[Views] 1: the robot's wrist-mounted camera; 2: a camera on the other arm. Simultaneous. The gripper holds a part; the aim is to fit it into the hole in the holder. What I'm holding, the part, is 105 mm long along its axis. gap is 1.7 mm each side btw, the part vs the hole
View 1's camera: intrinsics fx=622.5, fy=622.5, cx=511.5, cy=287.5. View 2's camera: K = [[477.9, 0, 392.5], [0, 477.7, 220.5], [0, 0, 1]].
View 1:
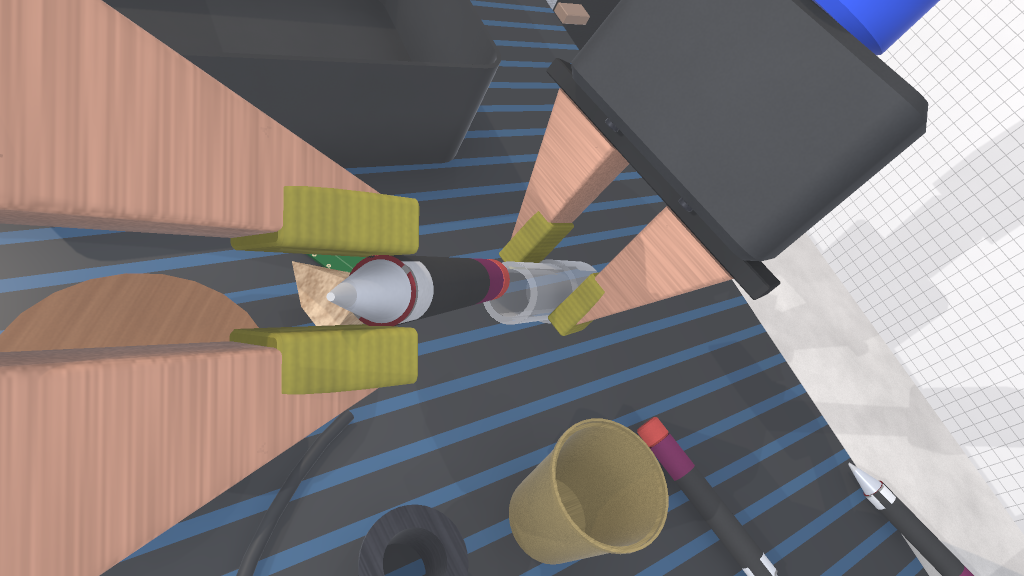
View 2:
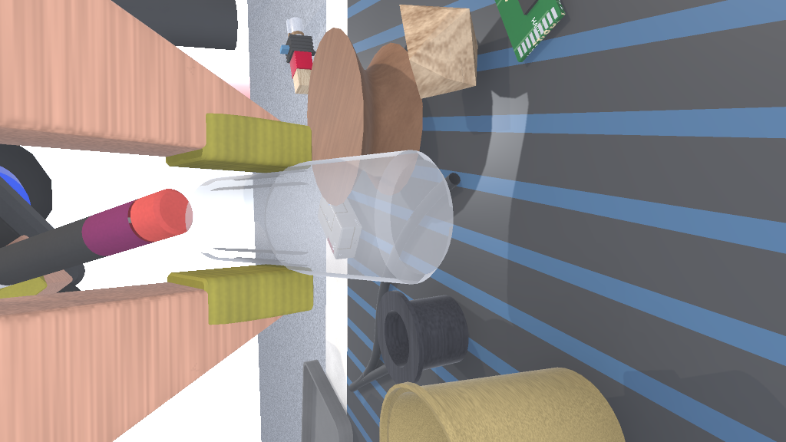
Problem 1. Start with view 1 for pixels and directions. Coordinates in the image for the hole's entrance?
(508, 293)

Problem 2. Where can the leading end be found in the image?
(490, 279)

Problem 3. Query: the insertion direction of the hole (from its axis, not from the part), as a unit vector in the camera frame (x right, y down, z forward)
[0.47, -0.01, 0.88]

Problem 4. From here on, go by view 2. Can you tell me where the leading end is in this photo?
(176, 210)

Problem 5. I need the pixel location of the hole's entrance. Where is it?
(224, 219)

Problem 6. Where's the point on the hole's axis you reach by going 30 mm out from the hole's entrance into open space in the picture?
(162, 219)

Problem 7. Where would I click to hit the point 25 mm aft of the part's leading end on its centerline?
(113, 231)

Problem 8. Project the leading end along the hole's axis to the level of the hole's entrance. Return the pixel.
(209, 209)

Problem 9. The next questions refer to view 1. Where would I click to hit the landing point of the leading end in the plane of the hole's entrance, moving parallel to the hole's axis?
(513, 279)

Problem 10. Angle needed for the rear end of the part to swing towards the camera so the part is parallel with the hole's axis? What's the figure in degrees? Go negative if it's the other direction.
-18

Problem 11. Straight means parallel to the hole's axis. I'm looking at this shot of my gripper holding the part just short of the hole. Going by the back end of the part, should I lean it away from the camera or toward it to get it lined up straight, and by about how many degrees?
Away from the camera, 18°

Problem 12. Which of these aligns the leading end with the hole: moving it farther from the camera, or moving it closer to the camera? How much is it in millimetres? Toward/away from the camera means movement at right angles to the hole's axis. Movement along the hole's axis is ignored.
2 mm farther

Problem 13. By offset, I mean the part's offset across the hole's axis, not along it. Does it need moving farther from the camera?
Yes.
